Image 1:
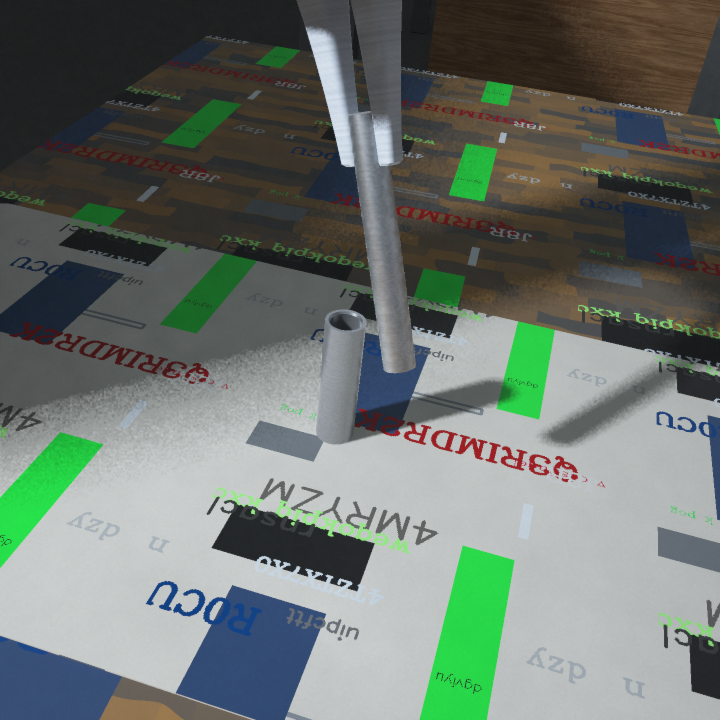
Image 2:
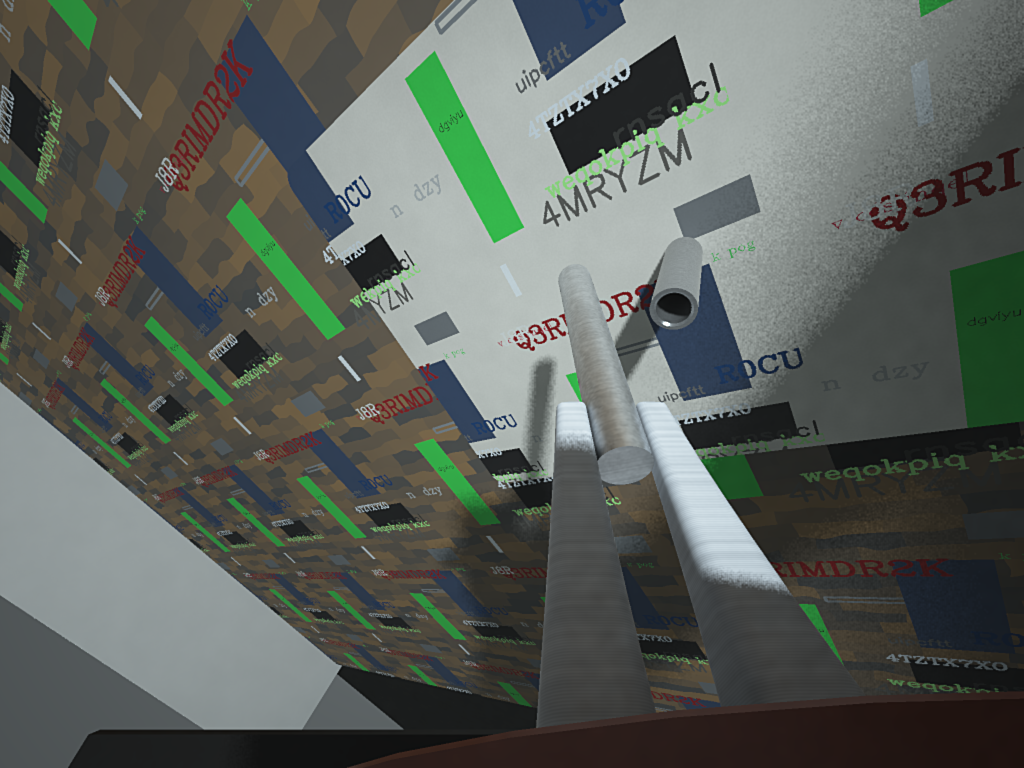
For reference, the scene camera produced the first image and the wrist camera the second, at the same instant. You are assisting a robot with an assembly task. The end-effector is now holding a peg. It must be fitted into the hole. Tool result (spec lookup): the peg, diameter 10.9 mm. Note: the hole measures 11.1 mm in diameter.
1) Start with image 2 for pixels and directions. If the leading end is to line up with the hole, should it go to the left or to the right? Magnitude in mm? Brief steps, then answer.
Leading end at (574, 279), hole at (673, 309)
Gap along the axis ≈ 2.1 mm
Pushed straight in, it lands at (575, 277)
Its miss has a component of 102.4 px to the left
Scale that way ≈ 3.03 px/mm
Offset = 102.4 / 3.03 = 33.8 mm
Answer: 33.8 mm right
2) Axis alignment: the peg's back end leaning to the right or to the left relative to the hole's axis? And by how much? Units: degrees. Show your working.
Leading end at (574, 279)
50 mm back along its center line: (597, 366)
If it were straight, that would be at (523, 355)
The difference has a component of 72.4 px to the right
At about 4.03 px/mm, that's 72.4 / 4.03 = 18.0 mm
Its back end leans asin(18.0 / 50) = 21° that way, so its leading end points to the left
Answer: 21° right
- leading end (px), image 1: (399, 367)
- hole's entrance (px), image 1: (345, 320)
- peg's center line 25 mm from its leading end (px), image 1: (390, 294)
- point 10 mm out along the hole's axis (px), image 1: (348, 297)
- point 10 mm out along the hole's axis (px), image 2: (670, 323)
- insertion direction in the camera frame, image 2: [0.36, -0.56, 0.74]
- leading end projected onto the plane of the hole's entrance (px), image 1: (399, 372)
